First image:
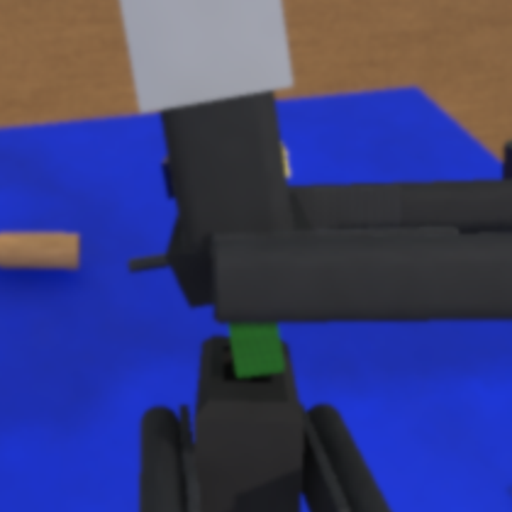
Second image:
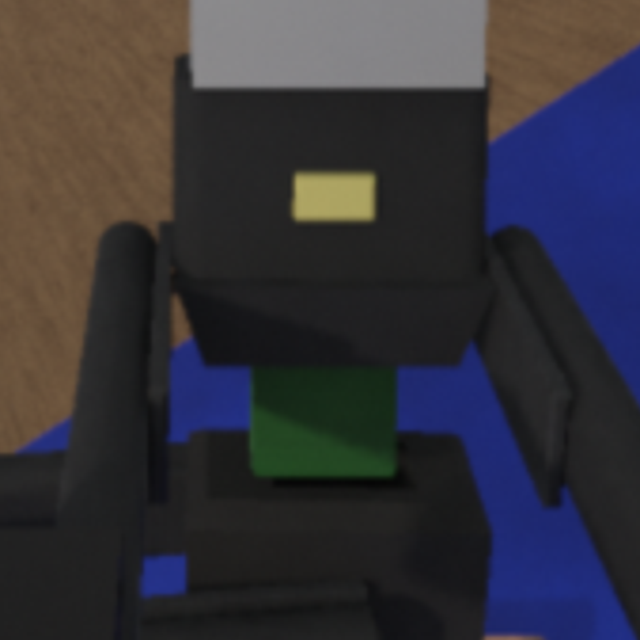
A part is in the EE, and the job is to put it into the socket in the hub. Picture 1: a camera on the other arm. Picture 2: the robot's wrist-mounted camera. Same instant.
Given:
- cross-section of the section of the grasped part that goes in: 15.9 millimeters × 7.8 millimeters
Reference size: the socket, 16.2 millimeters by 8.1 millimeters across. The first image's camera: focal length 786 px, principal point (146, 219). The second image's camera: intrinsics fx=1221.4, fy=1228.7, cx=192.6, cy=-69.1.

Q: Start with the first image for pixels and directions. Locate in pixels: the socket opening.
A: (246, 363)

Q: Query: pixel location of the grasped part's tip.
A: (259, 357)

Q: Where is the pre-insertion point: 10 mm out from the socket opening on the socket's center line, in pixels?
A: (247, 308)

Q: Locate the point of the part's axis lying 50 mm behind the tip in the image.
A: (211, 62)

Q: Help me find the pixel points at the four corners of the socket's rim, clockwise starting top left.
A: (223, 346), (267, 347), (272, 382), (222, 381)

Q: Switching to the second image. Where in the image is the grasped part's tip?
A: (320, 458)

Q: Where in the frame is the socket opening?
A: (341, 464)

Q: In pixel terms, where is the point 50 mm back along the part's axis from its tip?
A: (326, 22)

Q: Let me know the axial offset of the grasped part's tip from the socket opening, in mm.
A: 2 mm

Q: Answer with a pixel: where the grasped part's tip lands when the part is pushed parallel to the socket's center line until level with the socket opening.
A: (319, 475)

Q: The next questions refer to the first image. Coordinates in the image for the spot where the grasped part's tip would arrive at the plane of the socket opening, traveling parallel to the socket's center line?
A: (258, 369)

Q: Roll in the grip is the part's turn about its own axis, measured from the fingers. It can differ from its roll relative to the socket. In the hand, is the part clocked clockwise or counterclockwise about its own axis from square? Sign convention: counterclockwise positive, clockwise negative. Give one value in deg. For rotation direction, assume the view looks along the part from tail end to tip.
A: 0

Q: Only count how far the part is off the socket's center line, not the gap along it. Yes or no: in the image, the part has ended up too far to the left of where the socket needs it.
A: No

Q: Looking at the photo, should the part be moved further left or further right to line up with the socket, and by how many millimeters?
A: Further left, 2 mm

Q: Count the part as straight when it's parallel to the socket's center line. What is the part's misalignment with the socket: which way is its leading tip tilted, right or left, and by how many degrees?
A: Right, 9 degrees

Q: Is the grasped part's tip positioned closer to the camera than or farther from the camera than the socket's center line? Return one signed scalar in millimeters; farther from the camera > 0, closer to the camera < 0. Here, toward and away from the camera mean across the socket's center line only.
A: -3

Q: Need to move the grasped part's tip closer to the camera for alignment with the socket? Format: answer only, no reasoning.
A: no

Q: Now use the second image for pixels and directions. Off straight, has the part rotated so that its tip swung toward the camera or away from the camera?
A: Toward the camera

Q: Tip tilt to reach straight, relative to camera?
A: 9° away from the camera.
